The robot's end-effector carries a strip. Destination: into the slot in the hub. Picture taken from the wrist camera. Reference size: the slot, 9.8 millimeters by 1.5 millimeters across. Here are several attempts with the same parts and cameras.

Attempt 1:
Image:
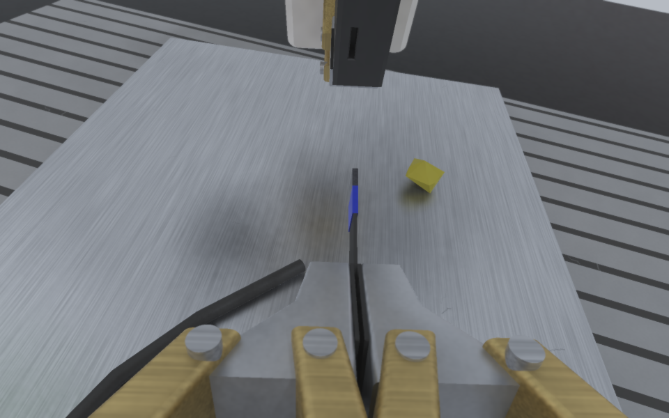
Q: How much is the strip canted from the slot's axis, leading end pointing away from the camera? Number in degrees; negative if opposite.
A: 0
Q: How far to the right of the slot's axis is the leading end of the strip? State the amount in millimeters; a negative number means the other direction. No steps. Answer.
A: 0.0
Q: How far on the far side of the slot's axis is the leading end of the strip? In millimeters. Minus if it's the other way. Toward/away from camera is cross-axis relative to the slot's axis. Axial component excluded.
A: 0.0
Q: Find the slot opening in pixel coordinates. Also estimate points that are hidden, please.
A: [352, 44]
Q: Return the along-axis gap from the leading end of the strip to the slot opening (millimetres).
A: 40.3 mm

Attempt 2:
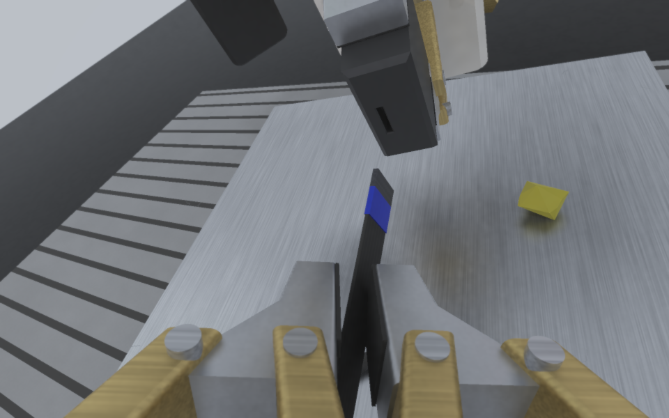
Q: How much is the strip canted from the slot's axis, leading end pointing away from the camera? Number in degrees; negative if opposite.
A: -2
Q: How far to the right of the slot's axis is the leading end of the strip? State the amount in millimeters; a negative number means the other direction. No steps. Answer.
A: -0.8
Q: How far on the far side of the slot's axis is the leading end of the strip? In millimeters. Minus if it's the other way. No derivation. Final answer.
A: -4.2
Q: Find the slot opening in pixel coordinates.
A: [385, 121]
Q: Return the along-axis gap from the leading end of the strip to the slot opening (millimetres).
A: 18.6 mm

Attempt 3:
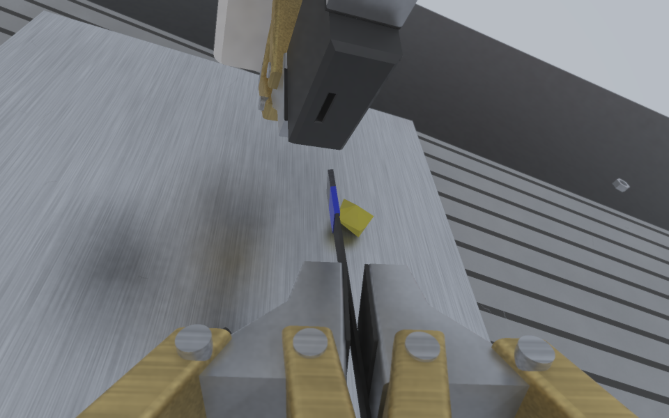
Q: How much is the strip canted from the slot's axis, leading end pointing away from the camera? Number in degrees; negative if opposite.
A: 3
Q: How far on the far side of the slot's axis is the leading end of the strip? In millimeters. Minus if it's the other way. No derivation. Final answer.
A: 4.6
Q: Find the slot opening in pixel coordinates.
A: [325, 108]
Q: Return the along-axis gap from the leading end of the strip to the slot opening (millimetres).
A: 15.6 mm

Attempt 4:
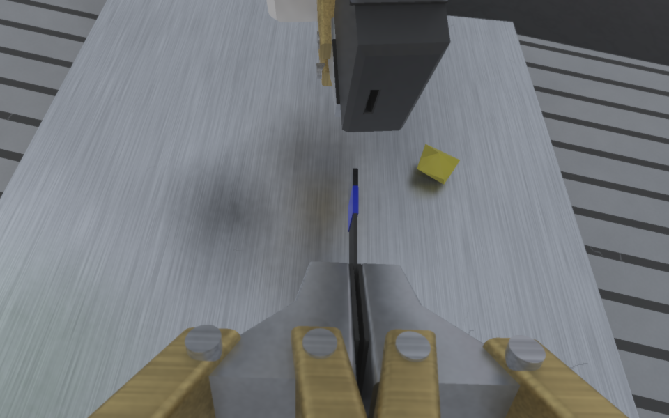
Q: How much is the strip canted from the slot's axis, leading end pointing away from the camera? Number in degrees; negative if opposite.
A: 15
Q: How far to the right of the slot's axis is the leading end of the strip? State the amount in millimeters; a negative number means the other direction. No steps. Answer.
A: -5.0
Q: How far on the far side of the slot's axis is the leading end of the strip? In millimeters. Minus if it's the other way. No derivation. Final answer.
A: 8.4
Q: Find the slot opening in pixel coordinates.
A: [371, 102]
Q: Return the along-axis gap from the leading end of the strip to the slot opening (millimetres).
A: 13.1 mm

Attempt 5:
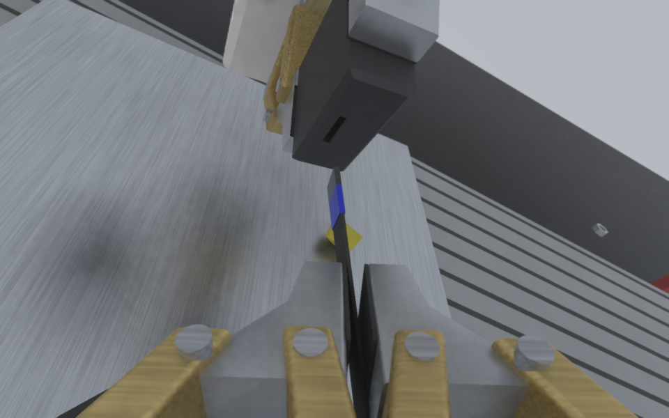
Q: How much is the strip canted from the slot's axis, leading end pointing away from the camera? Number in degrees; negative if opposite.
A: -3
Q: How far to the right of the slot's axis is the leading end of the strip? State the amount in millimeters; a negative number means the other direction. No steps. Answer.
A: 0.0
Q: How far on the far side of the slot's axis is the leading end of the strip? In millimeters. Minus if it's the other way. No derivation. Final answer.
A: 0.0
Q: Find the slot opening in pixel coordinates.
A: [334, 131]
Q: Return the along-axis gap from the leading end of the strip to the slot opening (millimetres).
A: 11.9 mm

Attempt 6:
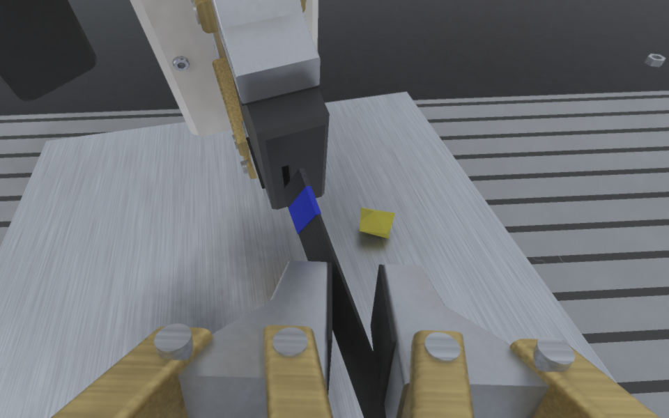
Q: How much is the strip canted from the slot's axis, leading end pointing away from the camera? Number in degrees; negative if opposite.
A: -5
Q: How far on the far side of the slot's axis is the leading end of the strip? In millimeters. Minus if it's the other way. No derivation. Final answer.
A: -7.8
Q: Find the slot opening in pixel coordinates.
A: [286, 177]
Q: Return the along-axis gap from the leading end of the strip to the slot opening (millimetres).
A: 5.3 mm

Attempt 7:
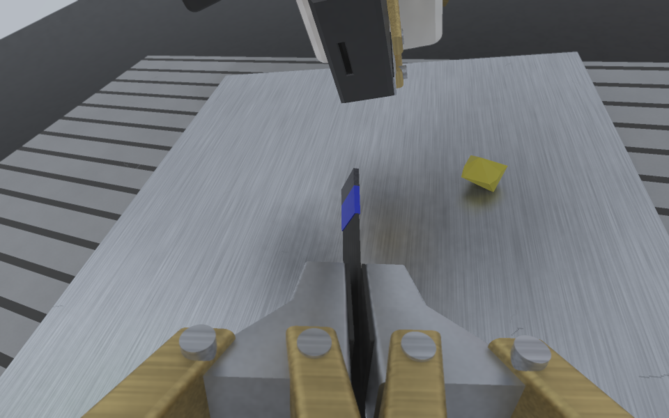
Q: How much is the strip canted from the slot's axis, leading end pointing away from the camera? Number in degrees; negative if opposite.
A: 0
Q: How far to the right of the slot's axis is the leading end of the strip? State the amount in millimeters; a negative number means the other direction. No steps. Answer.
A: 0.7
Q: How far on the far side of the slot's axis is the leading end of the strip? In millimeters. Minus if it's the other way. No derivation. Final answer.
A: 3.9
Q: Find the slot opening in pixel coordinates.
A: [345, 59]
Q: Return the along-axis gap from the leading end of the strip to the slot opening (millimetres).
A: 30.4 mm
